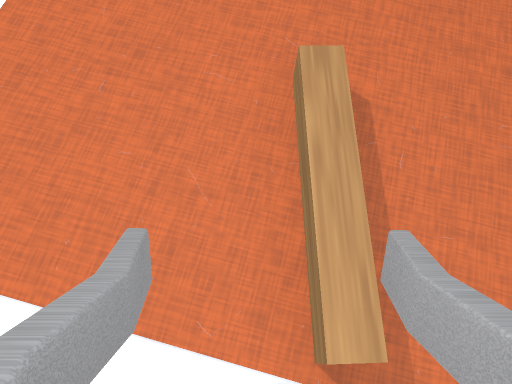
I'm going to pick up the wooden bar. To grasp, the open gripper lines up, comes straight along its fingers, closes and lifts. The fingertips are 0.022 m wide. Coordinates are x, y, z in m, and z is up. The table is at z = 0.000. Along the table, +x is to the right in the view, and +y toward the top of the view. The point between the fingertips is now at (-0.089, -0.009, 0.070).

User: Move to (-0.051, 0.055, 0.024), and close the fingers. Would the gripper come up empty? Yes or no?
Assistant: No

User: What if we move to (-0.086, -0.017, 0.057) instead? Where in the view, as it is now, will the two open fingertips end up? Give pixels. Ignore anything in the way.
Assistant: (162, 284) and (382, 284)

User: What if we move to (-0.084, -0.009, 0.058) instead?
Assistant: (171, 263) and (387, 264)

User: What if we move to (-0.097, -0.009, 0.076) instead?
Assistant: (122, 251) and (366, 252)

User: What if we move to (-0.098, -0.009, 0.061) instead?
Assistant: (132, 261) and (353, 262)
